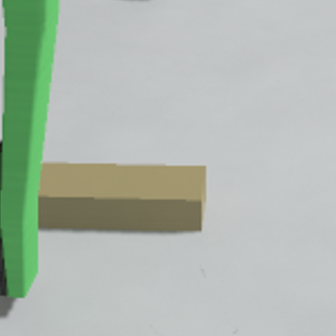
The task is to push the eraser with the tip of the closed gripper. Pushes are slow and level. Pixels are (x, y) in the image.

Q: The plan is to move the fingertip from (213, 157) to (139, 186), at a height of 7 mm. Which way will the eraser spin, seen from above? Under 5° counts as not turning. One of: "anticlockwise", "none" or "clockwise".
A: clockwise
